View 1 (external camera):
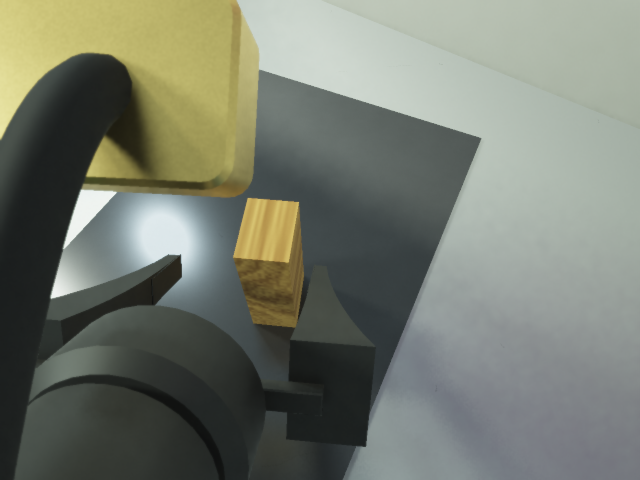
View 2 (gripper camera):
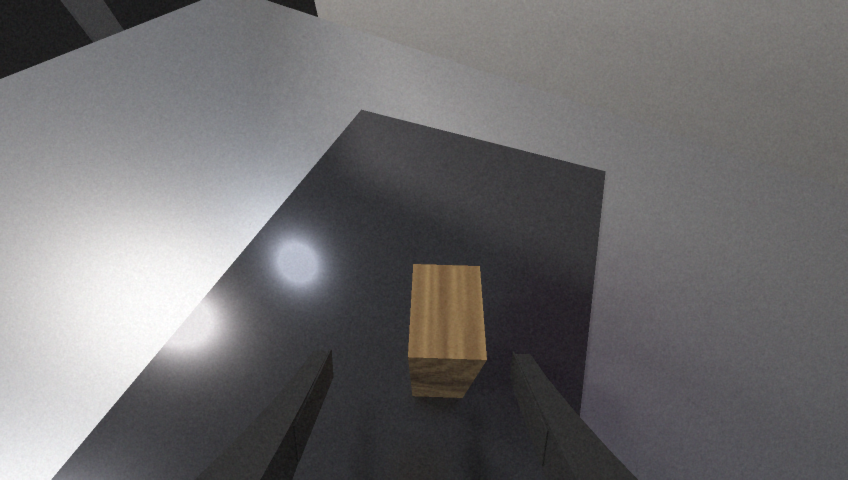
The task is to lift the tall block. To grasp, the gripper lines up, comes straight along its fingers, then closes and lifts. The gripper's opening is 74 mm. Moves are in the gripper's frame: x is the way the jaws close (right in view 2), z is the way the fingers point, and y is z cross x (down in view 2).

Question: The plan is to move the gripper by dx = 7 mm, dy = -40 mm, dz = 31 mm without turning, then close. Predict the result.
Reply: It's held firmly, and lifts cleanly.

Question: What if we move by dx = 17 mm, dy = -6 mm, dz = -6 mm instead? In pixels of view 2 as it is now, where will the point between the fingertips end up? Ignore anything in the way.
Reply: (464, 362)

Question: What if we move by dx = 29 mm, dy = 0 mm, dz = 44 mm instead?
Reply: (476, 313)

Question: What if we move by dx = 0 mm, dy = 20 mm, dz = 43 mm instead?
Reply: (422, 346)

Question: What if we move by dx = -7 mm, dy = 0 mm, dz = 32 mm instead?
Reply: (409, 323)
